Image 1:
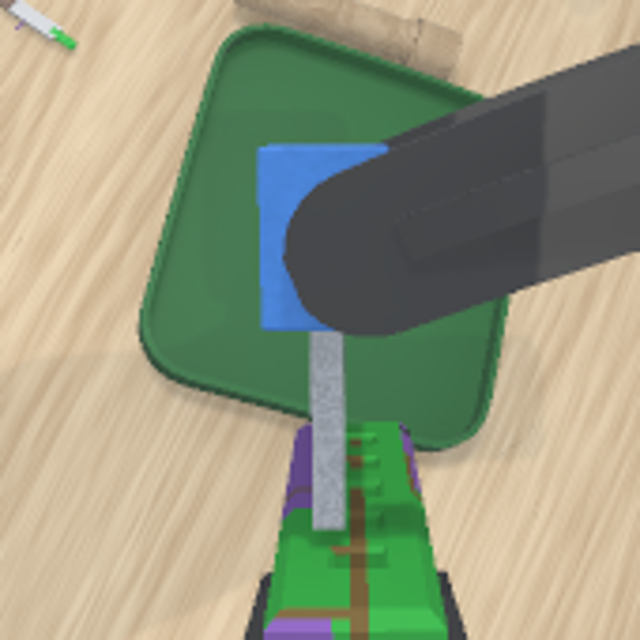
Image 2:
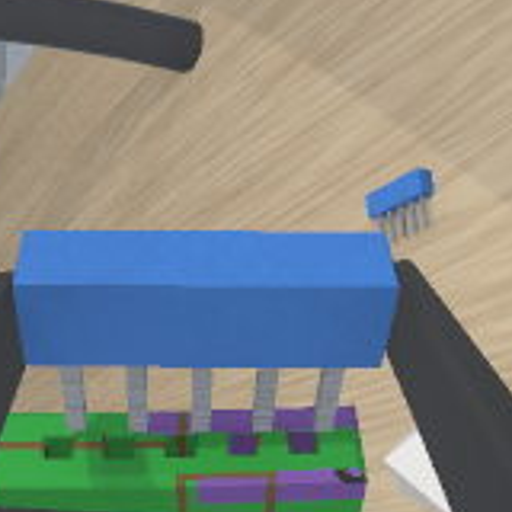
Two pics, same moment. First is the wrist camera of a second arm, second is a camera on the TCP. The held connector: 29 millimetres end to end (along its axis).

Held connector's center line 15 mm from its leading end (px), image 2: [203, 345]
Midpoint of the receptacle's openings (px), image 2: [180, 443]
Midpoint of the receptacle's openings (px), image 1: [356, 488]

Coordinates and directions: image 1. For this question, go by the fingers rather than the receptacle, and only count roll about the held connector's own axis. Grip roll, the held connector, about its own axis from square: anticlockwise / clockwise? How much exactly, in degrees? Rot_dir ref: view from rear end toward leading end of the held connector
0.0 degrees
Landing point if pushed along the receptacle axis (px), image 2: [200, 429]

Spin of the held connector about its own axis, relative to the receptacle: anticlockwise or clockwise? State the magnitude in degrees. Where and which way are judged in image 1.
0.0 degrees

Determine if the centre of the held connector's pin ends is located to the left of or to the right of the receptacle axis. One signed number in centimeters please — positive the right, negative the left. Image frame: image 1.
-0.23

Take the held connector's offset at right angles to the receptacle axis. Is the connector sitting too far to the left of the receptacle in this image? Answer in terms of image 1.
Yes
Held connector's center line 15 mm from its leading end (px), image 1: [330, 309]

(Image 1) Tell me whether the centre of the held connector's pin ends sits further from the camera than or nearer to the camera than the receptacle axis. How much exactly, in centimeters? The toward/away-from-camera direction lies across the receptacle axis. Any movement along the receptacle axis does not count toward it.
0.26 cm further

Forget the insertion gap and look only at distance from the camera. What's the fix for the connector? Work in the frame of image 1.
Move it toward the camera.

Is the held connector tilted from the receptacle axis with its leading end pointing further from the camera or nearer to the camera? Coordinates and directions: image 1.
Nearer

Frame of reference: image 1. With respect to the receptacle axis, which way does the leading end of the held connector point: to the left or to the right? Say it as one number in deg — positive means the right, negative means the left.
-0.8
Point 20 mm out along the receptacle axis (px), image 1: [352, 268]
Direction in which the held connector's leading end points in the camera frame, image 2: [0.01, 0.74, 0.68]
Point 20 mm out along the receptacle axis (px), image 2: [174, 334]
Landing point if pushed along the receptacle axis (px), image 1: [332, 480]
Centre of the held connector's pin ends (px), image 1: [331, 470]
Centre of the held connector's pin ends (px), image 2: [200, 425]

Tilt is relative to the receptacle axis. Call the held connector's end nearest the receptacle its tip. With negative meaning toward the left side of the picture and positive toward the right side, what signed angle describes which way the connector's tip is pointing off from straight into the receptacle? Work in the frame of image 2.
-2.6°
